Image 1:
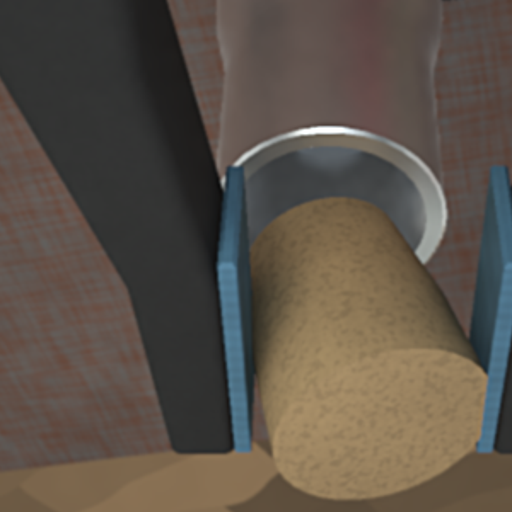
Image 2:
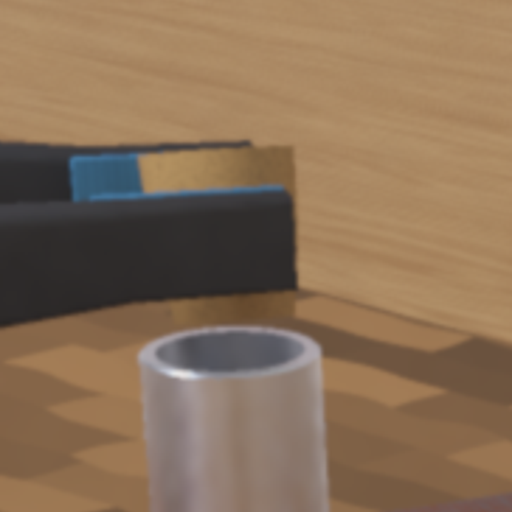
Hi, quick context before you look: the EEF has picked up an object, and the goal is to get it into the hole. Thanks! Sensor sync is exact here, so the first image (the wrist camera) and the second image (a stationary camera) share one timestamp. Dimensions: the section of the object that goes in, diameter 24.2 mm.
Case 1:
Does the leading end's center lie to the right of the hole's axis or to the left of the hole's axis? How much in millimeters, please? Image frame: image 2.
1.1 mm right
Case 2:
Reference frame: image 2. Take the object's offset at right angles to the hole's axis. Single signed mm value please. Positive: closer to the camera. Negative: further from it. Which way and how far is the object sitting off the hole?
0.6
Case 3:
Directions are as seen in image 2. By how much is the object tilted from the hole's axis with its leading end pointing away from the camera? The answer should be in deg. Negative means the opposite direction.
-14
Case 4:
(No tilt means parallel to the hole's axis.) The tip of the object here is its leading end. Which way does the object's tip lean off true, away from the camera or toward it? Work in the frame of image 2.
Toward
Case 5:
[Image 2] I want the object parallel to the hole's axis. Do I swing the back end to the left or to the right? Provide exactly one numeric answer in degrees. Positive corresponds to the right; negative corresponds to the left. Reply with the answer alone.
3
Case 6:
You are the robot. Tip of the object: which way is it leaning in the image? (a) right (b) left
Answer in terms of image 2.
a
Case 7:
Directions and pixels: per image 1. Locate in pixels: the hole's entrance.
(329, 222)
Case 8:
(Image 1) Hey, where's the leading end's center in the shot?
(323, 258)
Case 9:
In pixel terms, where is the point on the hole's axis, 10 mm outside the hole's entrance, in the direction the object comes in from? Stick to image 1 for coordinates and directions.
(329, 277)
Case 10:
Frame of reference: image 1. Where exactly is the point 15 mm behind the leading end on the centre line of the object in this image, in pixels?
(353, 343)
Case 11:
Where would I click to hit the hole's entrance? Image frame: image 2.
(230, 350)
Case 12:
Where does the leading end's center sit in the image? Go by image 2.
(235, 319)
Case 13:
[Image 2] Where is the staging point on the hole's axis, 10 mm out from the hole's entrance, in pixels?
(226, 294)
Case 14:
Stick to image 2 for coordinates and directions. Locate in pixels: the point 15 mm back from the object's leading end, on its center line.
(225, 231)
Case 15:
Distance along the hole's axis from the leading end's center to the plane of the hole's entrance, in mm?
5.6 mm
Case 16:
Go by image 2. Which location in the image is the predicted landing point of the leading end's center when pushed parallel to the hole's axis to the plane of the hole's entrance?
(237, 351)
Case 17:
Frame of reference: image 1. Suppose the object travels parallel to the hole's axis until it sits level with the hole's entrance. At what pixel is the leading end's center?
(323, 228)
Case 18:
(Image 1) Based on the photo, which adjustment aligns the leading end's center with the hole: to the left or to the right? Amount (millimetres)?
0.8 mm right
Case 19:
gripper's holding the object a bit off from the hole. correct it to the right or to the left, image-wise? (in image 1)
to the right
